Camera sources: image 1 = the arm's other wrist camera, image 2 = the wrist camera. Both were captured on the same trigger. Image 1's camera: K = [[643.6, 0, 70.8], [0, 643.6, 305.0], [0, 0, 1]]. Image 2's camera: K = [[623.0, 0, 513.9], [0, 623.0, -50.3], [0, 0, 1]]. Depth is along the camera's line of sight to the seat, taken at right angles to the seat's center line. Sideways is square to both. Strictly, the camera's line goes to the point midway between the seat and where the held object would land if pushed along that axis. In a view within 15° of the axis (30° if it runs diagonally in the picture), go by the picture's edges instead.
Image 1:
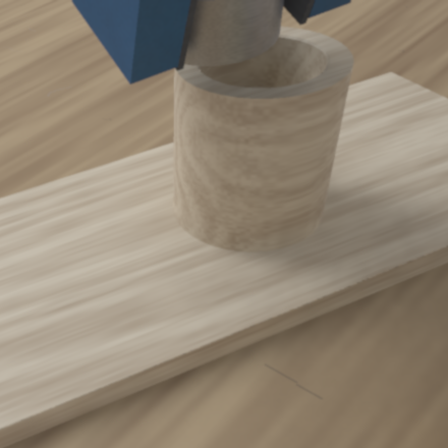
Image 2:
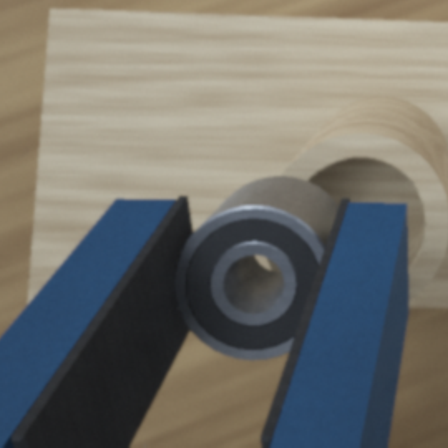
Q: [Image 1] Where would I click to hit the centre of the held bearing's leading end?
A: (212, 32)

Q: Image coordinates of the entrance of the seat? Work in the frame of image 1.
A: (261, 59)

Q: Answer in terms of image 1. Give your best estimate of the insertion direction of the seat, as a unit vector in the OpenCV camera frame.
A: [0.10, 0.72, 0.68]

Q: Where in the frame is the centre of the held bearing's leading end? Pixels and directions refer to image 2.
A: (279, 245)

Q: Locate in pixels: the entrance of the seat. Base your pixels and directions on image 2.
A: (357, 226)

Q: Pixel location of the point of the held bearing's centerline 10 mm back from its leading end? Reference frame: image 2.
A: (257, 279)

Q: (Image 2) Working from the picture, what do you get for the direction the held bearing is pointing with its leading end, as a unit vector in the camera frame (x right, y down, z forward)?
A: [-0.03, -0.04, 1.00]

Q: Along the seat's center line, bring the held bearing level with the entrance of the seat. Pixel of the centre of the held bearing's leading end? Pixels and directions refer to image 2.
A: (292, 226)

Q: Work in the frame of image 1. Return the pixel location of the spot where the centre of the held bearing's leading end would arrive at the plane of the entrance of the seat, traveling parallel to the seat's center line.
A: (210, 74)

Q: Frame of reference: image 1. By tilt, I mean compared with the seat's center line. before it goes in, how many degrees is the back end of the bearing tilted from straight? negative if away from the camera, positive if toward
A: +6°

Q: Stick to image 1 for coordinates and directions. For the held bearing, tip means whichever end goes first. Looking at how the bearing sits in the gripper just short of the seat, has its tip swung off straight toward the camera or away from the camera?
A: Its tip has swung 6° away from the camera.

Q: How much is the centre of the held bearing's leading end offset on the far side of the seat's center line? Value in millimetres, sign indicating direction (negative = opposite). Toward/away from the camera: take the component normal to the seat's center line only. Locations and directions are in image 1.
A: -6.8

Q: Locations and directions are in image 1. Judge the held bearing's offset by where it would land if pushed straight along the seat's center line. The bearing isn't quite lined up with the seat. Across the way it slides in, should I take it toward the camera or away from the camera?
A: away

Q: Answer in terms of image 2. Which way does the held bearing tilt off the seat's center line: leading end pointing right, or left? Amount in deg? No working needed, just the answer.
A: 1 degree right
